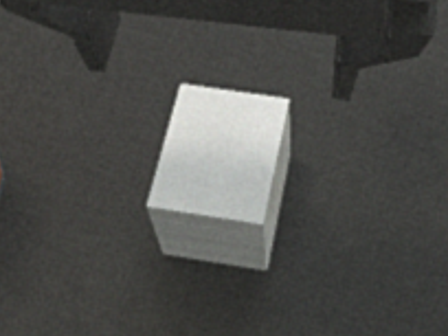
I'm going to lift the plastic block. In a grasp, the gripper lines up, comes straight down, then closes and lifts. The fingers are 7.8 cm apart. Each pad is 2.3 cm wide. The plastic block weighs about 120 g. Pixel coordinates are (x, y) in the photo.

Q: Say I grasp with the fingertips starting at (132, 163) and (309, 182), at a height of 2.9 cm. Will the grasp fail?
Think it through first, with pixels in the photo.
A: Way in: clear.
The fingers overlap it by 1.9 cm from their tips.
Width at the pads: 4.8 cm
Once gripped, the pads press on it head-on.
Weight: about 120 g
Center of mass: (224, 178), 0.1 cm horizontally from the middle of where it's gripped
The pads can hold that.
Answer: No
